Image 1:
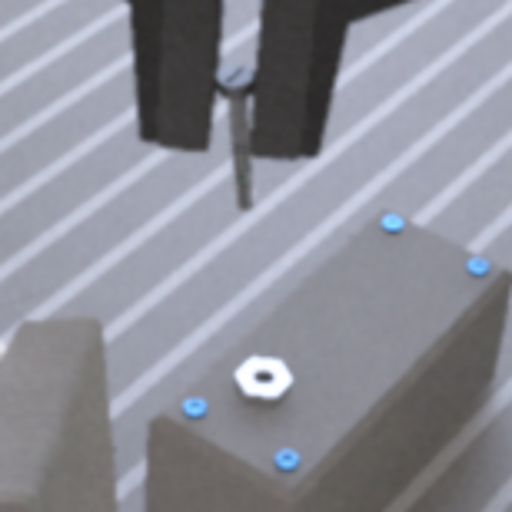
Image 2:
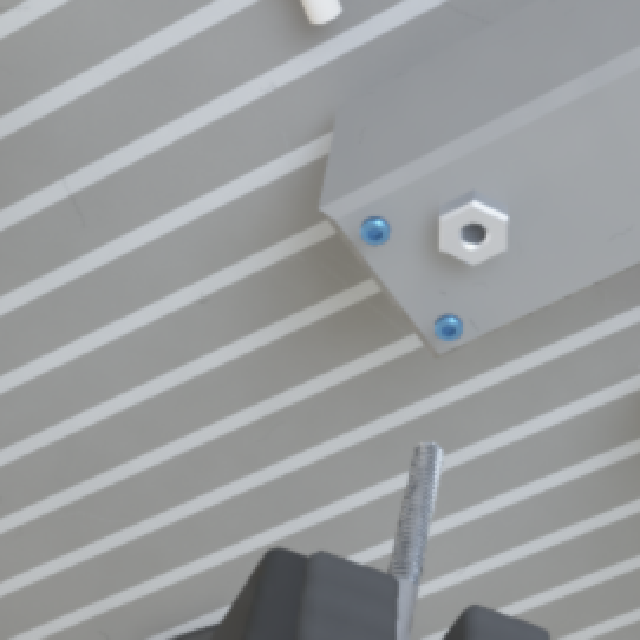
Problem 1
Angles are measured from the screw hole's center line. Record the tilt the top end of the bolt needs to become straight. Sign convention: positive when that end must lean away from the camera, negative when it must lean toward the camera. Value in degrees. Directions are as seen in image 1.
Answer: 6°

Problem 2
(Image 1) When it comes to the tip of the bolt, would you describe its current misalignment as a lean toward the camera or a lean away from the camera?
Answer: Away

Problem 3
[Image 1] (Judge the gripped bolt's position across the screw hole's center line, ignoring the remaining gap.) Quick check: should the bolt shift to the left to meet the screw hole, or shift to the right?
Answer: It should shift to the right.

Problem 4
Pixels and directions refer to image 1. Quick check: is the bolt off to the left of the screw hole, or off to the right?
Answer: It's off to the left.

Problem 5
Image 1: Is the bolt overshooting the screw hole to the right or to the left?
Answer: left

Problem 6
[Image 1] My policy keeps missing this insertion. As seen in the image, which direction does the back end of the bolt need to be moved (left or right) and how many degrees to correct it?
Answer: Right, 6 degrees
